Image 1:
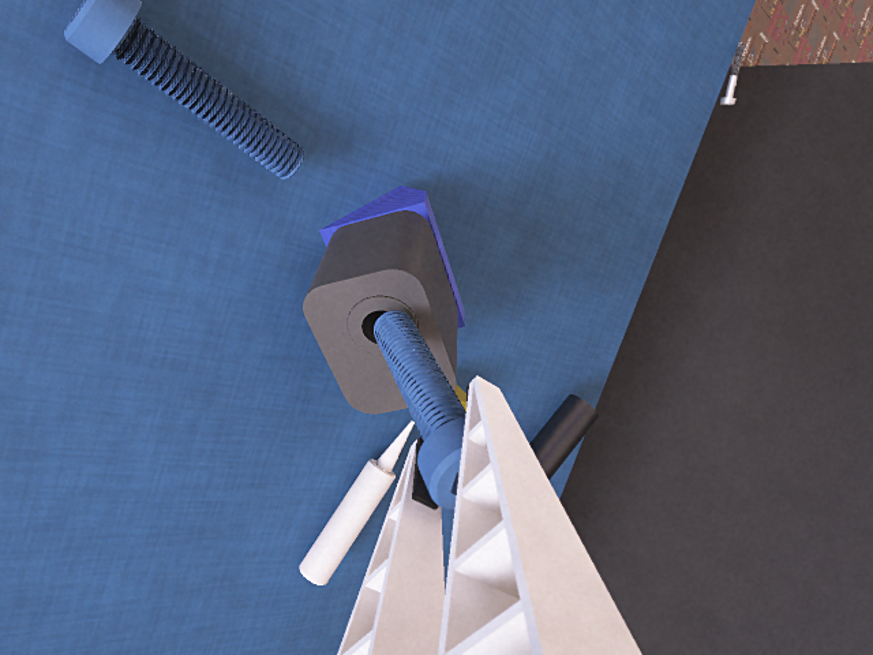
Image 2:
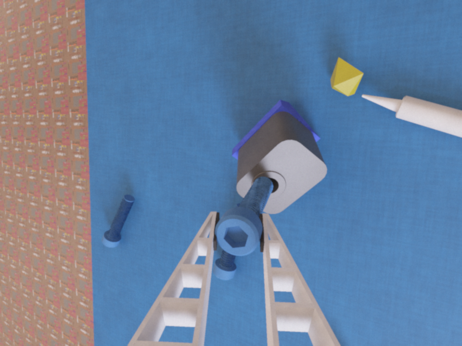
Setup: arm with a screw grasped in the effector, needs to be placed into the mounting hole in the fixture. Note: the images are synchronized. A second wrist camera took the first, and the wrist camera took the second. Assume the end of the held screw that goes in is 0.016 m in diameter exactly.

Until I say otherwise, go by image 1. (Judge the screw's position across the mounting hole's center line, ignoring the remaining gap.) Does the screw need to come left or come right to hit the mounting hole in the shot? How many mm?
Left, 3.8 mm
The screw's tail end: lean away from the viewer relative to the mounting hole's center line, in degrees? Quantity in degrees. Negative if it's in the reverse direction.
-7
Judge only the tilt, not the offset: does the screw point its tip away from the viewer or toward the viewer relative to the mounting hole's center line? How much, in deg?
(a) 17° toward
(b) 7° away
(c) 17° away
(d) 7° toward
b
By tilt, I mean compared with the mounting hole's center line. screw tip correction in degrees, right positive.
20
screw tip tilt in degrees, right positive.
-20
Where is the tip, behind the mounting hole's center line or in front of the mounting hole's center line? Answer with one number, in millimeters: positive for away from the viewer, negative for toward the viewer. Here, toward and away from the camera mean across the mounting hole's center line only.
-3.3
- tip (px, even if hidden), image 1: (392, 327)
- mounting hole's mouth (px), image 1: (382, 328)
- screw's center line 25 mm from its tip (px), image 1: (411, 362)
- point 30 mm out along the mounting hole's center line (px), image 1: (372, 376)
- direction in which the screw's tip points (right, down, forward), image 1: [-0.32, -0.50, 0.81]
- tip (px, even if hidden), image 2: (263, 185)
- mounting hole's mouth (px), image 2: (268, 185)
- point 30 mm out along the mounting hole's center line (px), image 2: (271, 210)
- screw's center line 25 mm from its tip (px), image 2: (257, 196)
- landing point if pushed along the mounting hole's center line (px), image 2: (263, 183)
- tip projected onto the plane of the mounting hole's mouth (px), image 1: (393, 323)
